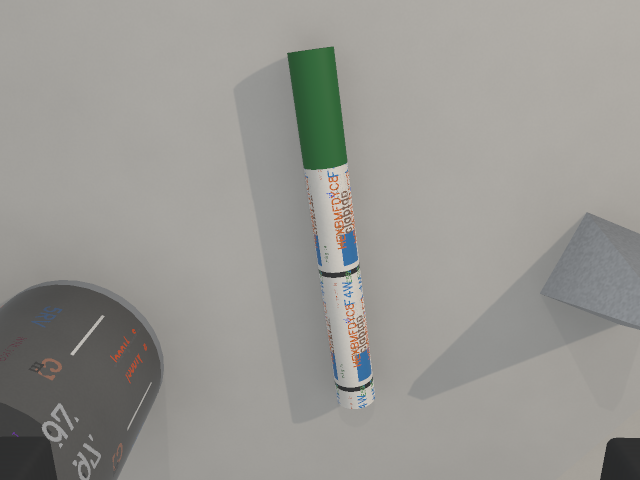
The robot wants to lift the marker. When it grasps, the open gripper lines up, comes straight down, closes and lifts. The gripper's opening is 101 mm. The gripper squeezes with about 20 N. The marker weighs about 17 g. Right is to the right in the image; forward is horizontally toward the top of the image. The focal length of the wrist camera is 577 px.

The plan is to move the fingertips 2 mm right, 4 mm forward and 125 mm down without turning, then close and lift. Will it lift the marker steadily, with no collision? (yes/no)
yes

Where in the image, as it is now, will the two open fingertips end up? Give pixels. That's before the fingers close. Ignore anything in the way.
(201, 235) and (460, 235)

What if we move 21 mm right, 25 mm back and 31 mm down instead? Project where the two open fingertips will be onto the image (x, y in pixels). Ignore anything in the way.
(211, 464) and (613, 465)

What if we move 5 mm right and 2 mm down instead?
(88, 465) and (623, 467)
